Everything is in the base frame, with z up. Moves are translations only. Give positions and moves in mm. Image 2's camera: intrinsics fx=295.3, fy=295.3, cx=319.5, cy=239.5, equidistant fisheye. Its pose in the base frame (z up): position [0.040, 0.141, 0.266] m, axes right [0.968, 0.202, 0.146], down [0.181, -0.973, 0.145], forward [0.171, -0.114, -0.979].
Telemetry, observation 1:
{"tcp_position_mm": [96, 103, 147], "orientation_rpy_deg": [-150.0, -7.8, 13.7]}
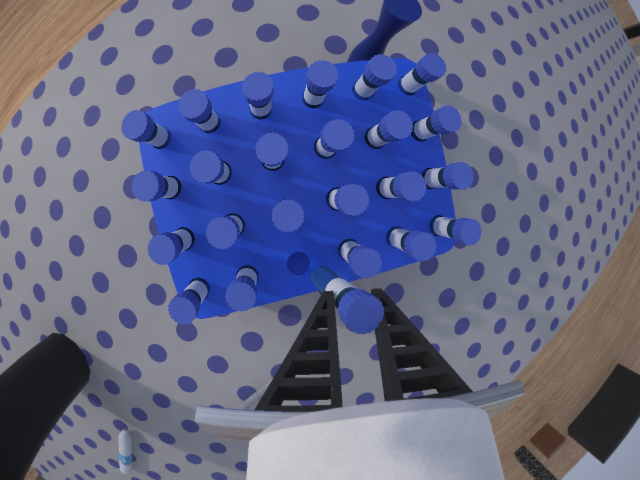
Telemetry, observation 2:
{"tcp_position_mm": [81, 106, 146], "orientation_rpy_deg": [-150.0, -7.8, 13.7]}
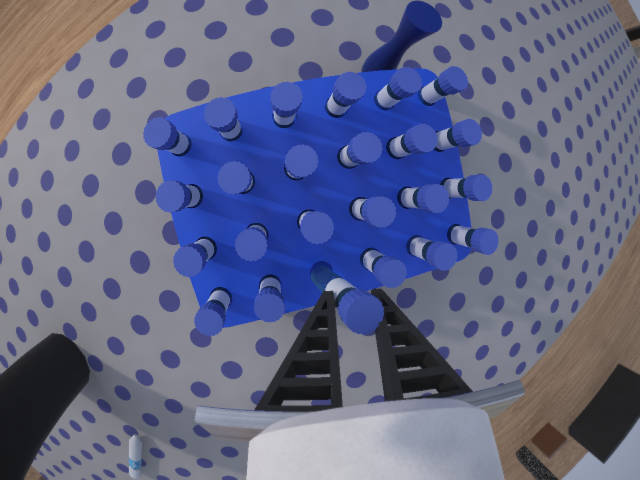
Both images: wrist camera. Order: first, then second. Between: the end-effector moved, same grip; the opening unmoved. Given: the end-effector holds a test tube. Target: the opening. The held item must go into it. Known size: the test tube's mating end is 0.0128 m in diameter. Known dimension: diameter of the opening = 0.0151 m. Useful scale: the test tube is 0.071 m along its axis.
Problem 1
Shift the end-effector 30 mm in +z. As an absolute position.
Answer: [81, 106, 176]
